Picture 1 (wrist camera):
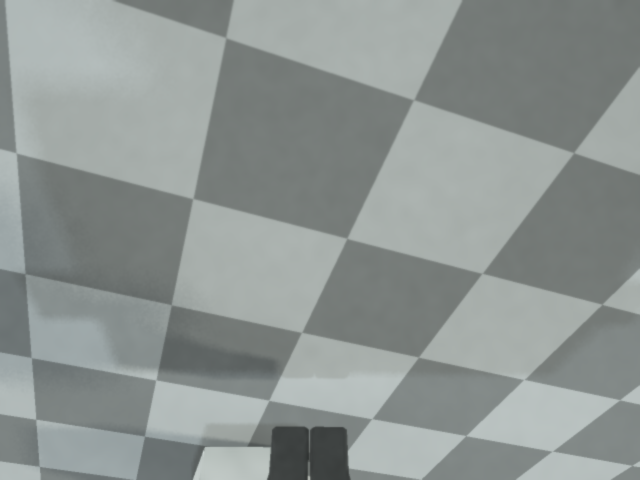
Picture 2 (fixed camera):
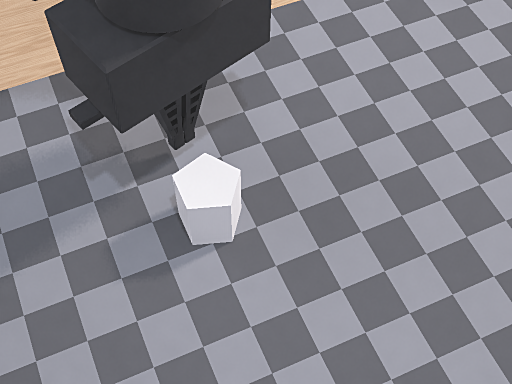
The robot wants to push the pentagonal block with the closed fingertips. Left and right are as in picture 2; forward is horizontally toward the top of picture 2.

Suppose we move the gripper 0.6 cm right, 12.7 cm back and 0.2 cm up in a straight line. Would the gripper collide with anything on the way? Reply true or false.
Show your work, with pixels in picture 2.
Path of the gripper's tip: [181, 140] to [177, 327]
Height above the table: 1.5 cm to 1.7 cm
After 3.7 cm, a finger hits the pentagonal block at [198, 158].
Answer: true
